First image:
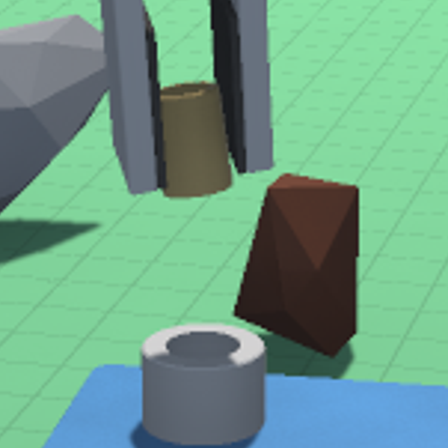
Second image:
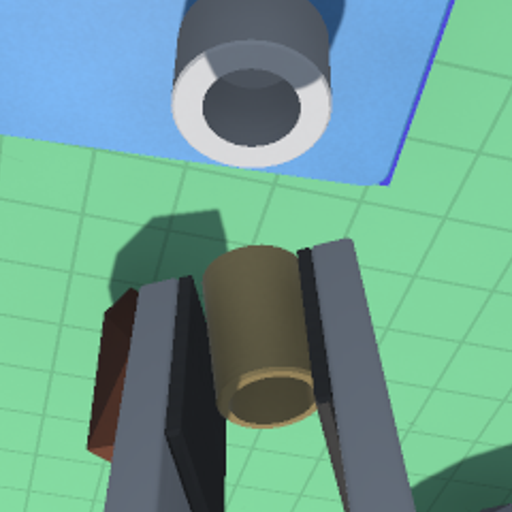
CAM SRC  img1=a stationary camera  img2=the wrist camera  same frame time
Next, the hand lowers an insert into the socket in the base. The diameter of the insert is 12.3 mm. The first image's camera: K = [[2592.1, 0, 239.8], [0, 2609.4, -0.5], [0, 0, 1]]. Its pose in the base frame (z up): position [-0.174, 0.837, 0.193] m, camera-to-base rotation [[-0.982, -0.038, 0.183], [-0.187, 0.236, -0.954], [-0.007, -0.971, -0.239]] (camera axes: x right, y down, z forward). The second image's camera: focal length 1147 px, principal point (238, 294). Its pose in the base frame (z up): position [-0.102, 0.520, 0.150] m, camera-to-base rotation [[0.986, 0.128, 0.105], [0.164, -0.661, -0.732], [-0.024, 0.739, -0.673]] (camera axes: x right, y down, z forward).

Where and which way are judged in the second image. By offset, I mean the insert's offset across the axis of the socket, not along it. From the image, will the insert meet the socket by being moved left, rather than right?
Yes
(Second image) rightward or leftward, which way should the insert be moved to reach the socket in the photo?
leftward
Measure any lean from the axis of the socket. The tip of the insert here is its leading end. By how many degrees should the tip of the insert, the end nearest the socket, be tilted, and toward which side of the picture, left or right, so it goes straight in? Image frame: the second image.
8° to the right
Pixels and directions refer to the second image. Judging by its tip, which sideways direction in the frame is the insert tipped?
Left
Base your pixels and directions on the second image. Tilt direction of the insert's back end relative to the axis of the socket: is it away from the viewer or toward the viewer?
Away
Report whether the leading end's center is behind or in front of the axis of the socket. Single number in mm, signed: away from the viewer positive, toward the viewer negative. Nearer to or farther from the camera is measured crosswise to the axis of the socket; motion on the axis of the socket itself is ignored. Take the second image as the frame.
4.2
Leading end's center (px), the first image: (198, 188)
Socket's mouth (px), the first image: (203, 345)
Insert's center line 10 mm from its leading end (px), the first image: (189, 132)
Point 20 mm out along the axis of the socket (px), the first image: (201, 234)
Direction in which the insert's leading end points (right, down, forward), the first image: [0.14, 0.98, 0.16]
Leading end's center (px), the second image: (253, 278)
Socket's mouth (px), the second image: (251, 109)
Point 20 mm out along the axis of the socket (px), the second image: (248, 213)
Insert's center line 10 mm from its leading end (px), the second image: (263, 346)
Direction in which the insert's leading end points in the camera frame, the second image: [-0.11, -0.78, 0.61]
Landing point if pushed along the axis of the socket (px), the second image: (256, 133)
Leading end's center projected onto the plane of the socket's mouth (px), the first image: (199, 336)
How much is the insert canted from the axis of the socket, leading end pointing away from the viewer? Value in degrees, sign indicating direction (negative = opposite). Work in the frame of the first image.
-5
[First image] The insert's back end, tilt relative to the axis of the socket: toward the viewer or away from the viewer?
Away
